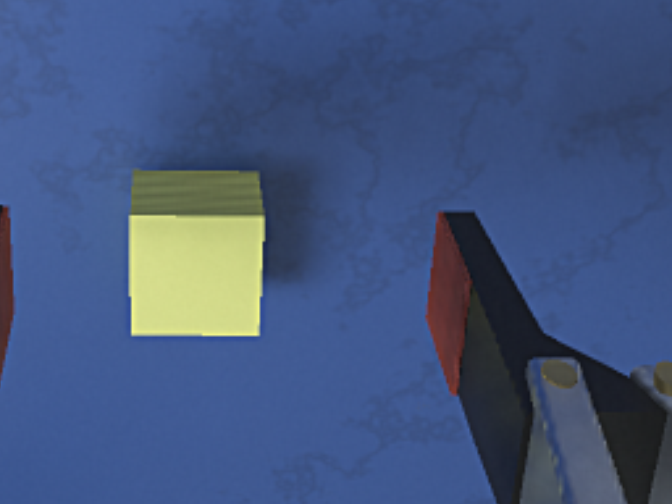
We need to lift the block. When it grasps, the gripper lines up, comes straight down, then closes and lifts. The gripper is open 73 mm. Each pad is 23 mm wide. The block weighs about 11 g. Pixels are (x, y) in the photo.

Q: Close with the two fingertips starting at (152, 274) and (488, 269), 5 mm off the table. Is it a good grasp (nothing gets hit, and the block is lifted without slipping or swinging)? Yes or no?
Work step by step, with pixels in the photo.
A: Way in: a finger hits the block at (149, 265).
Answer: No
